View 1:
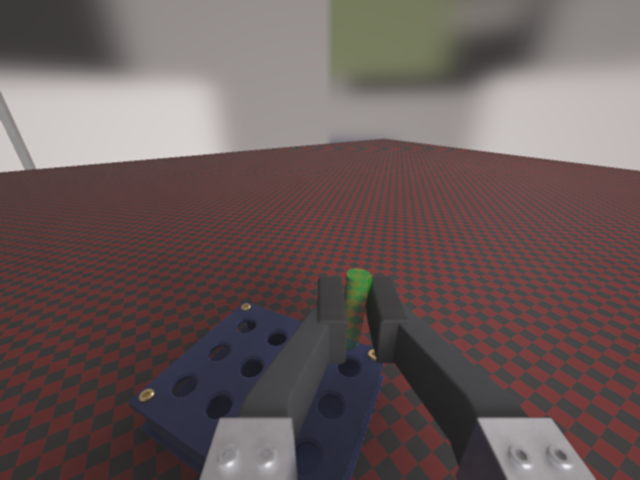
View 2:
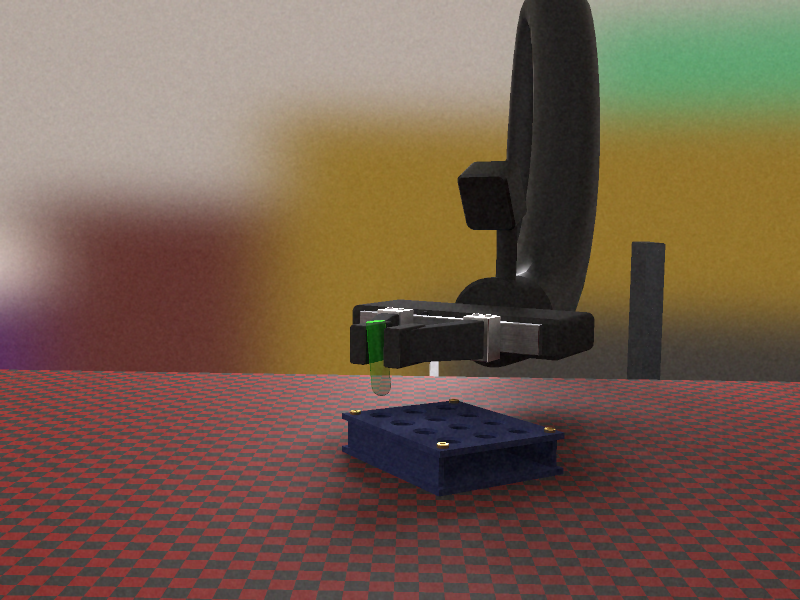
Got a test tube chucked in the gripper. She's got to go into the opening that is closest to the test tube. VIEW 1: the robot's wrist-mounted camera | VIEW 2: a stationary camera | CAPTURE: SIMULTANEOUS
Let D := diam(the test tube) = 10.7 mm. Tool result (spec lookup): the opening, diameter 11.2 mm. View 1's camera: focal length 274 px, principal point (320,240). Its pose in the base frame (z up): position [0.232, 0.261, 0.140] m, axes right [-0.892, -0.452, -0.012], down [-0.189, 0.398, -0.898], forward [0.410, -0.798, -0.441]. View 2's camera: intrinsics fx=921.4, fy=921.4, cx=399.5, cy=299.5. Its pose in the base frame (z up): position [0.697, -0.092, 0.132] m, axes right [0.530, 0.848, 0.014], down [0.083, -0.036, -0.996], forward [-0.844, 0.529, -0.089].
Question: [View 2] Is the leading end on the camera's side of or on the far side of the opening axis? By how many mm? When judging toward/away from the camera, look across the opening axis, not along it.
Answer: Camera's side, 2.4 mm
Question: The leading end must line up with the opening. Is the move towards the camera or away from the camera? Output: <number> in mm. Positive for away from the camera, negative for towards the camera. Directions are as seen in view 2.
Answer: +2.4
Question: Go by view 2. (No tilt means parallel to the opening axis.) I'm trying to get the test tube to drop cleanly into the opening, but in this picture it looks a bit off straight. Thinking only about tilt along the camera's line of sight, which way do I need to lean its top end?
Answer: Toward the camera
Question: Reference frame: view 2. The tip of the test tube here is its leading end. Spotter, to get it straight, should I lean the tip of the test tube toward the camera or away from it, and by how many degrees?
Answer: Away from the camera, 2°
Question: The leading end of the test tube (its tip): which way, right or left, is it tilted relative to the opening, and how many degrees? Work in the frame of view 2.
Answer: Right, 6°
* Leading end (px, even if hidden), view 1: (346,346)
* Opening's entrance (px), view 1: (349,365)
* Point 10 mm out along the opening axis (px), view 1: (349,351)
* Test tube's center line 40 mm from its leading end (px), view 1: (358,277)
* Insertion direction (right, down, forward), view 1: [0.01, 0.90, 0.44]
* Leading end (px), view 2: (382,395)
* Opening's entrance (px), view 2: (381,415)
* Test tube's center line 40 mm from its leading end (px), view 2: (375,323)
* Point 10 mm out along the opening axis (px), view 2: (381,397)
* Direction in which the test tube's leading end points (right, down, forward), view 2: [0.08, 1.00, 0.05]
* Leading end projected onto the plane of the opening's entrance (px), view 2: (381,416)
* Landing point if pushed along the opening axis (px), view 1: (346,362)
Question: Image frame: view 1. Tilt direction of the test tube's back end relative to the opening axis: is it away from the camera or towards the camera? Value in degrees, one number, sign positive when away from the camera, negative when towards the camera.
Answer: +2
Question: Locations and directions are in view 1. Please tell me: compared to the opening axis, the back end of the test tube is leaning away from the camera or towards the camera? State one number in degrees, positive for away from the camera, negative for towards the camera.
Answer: +2
